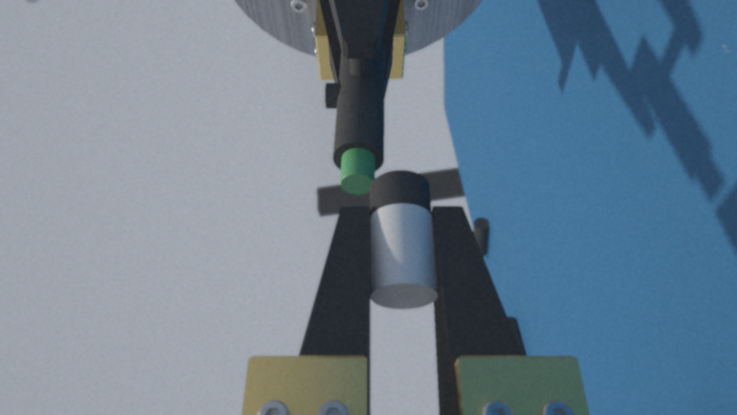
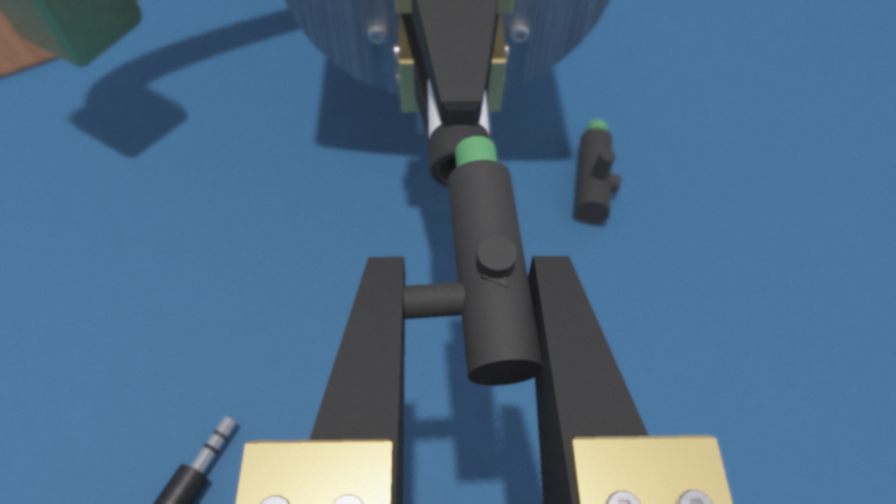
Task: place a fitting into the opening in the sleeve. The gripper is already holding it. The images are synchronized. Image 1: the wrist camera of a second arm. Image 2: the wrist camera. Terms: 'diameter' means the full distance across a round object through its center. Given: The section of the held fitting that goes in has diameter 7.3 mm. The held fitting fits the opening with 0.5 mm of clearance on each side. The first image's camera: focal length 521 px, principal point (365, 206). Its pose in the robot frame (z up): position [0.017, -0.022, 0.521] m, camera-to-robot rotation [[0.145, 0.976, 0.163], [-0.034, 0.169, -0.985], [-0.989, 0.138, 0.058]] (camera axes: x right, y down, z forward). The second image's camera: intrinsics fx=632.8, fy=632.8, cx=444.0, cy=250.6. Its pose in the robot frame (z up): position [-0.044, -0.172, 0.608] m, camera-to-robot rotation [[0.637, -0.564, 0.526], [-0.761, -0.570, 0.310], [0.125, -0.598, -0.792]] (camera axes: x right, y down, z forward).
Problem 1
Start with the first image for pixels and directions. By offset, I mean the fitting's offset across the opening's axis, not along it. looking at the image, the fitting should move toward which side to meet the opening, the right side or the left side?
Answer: the right side
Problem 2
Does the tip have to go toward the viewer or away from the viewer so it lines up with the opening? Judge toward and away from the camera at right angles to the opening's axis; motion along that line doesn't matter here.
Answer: Toward
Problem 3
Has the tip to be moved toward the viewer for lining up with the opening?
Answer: Yes
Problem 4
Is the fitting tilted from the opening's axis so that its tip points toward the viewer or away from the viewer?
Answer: Toward
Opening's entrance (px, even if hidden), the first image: (399, 186)
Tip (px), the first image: (357, 184)
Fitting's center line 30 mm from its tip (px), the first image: (361, 86)
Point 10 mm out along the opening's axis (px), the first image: (398, 147)
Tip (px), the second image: (474, 148)
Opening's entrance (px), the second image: (461, 171)
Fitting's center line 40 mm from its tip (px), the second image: (503, 357)
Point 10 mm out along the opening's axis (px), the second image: (463, 213)
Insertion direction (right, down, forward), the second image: [-0.03, -0.85, 0.53]
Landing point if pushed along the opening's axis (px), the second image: (474, 140)
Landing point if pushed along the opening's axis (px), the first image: (357, 192)
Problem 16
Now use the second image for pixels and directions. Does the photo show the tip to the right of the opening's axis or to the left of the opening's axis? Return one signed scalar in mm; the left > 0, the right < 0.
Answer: -2.8
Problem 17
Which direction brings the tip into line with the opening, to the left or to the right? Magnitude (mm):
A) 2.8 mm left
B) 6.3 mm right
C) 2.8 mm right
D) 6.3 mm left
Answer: A
